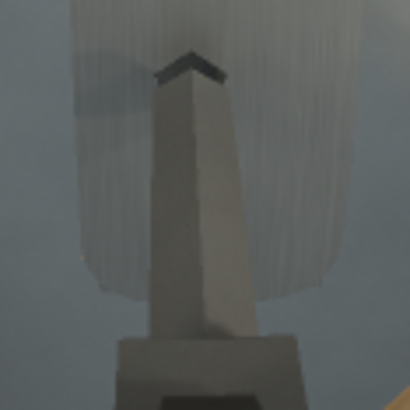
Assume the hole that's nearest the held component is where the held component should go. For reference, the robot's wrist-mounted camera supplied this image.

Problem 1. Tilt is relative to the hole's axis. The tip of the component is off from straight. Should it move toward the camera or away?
away
